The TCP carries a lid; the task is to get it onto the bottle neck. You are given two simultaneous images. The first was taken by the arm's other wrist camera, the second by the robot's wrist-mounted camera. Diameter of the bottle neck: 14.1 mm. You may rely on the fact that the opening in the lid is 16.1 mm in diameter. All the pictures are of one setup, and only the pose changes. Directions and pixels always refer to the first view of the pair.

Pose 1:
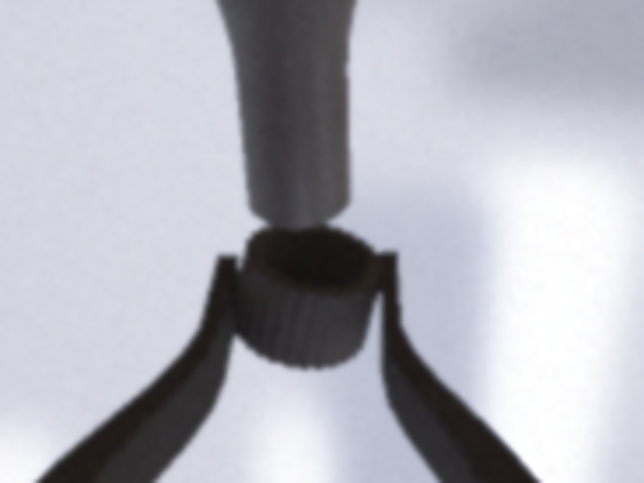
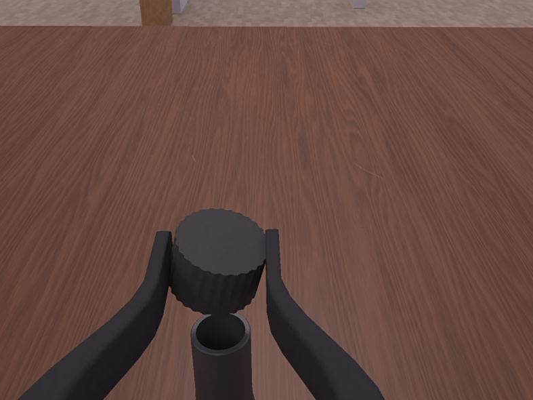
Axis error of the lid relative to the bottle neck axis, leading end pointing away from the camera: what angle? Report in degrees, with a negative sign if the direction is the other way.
+5
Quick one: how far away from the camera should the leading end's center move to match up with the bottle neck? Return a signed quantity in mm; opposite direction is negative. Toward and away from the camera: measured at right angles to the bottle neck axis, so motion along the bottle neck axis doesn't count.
-3.6

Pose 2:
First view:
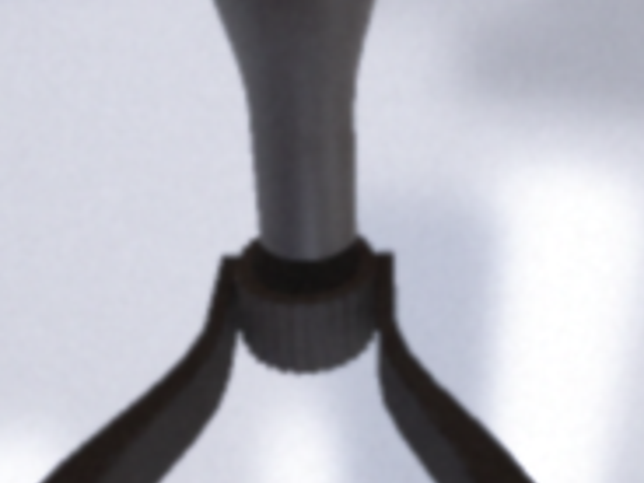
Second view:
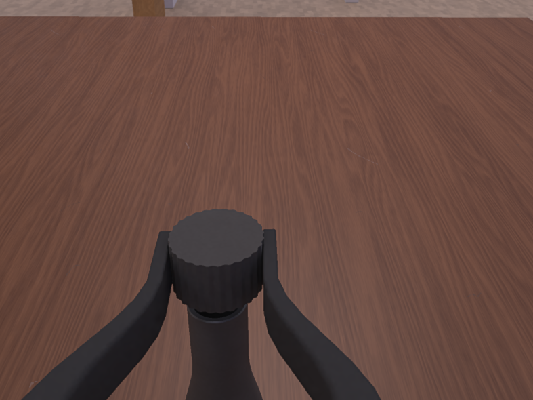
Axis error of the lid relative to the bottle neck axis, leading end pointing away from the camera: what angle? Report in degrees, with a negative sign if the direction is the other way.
0
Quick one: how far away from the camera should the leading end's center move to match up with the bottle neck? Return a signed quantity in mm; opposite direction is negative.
-0.5
